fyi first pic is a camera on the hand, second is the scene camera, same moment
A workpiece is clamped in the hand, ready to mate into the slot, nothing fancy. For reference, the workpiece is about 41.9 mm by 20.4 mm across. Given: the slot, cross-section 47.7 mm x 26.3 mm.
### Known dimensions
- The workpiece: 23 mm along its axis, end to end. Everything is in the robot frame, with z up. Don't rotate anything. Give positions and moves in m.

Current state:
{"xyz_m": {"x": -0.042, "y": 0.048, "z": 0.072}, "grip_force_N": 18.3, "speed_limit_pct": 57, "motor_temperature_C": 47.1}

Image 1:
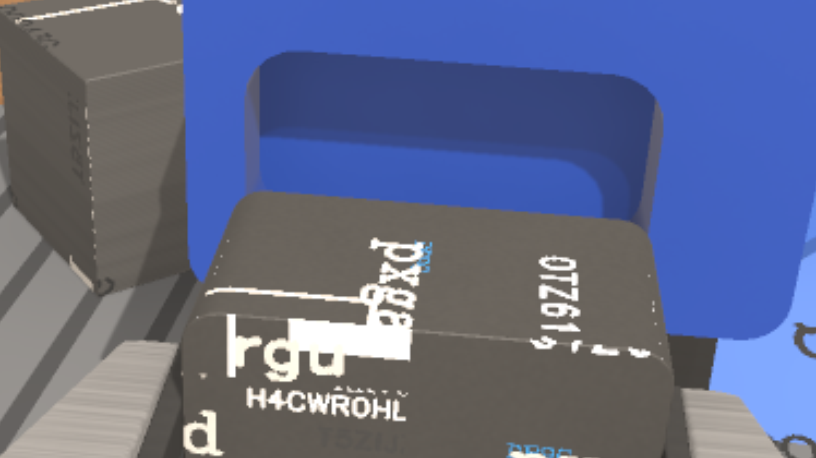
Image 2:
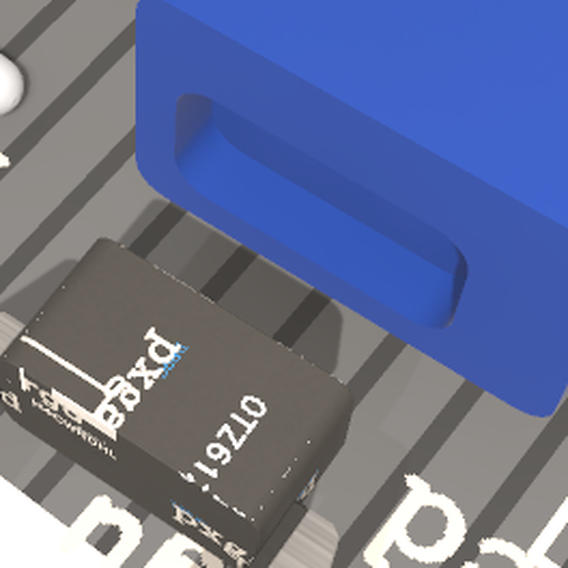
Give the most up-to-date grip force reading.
18.3 N

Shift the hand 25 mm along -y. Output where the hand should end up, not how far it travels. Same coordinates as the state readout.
{"x": -0.042, "y": 0.023, "z": 0.072}
